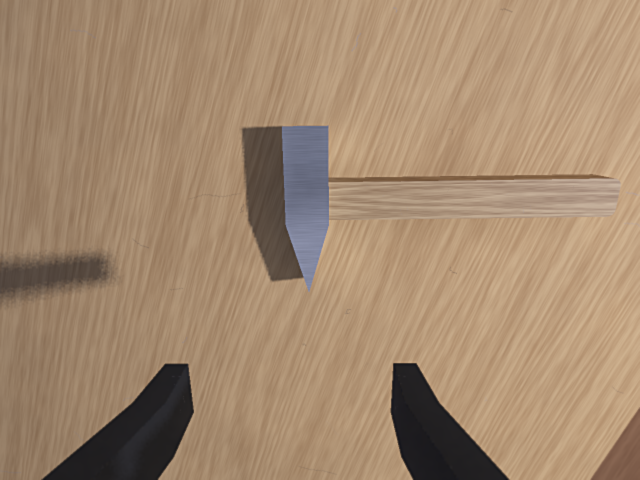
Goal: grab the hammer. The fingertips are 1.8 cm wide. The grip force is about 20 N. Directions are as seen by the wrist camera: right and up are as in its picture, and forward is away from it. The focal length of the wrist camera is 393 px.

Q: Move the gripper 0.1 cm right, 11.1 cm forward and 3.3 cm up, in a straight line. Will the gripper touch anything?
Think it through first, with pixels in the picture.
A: Path of the gripper's tip: [291, 388] to [306, 261]
Height above the table: 15.2 cm to 3.6 cm
Nothing is in the way.
Answer: No

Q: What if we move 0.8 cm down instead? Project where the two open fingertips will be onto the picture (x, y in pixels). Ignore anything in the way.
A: [191, 415] and [391, 415]

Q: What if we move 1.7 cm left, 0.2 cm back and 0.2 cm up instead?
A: [132, 382] and [335, 382]
